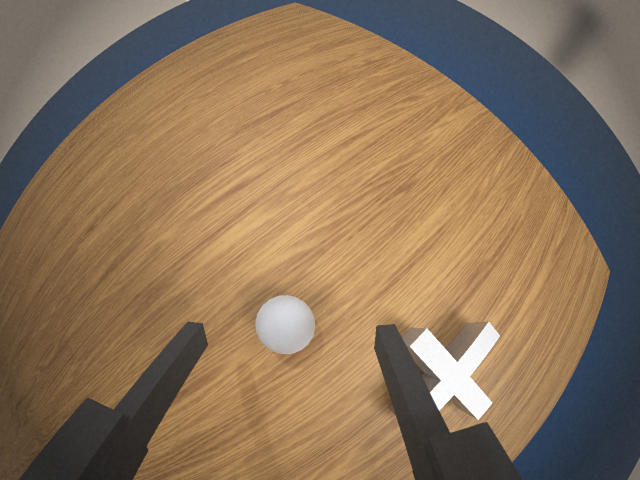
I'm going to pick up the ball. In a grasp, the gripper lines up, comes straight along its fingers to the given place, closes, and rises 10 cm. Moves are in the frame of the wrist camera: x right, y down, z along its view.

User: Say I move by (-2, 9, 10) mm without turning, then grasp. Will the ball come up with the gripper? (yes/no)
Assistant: no

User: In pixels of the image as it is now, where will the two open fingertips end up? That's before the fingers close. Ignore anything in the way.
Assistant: (212, 342) and (367, 345)

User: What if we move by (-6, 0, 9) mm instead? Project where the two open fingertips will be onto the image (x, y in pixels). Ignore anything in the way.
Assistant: (202, 327) and (360, 331)

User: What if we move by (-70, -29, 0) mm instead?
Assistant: (112, 274) and (237, 281)

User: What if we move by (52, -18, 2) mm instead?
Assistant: (299, 306) and (462, 297)
